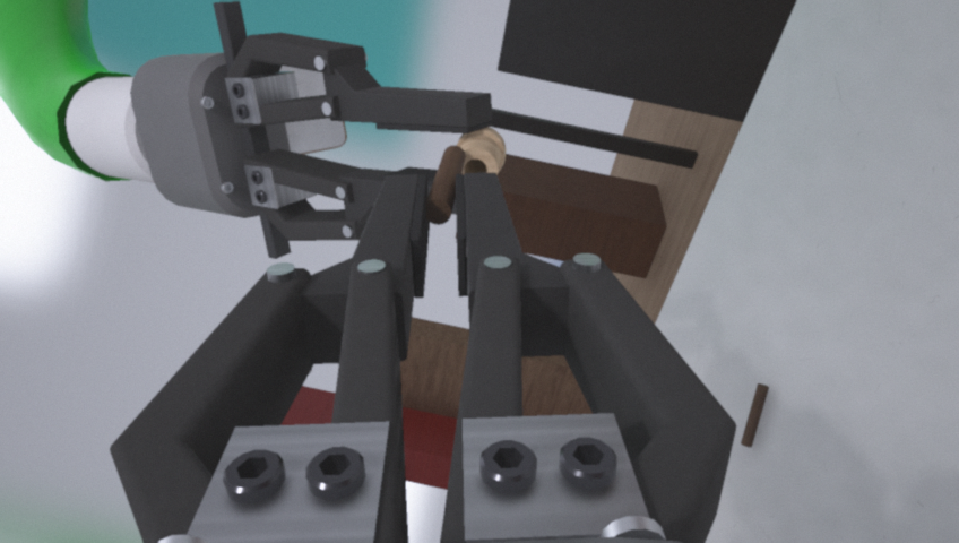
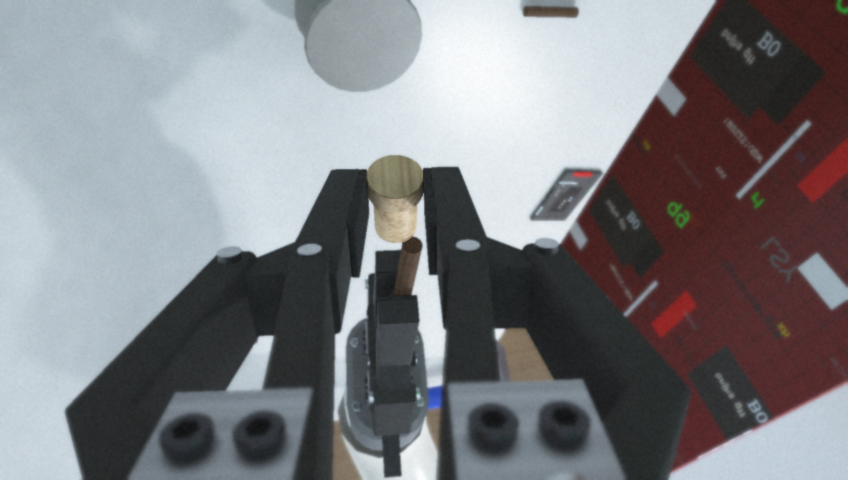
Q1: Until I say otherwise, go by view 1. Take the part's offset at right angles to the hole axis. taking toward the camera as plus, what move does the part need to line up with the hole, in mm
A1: -2.5 mm
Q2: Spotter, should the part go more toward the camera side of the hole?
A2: No
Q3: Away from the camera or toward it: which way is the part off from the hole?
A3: toward
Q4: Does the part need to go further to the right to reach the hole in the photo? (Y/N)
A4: Y
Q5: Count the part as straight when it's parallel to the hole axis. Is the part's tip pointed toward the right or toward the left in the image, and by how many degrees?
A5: Toward the left, 2°
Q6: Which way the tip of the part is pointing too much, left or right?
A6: It points too much to the left.
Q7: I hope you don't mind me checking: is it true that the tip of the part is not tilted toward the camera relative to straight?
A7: No
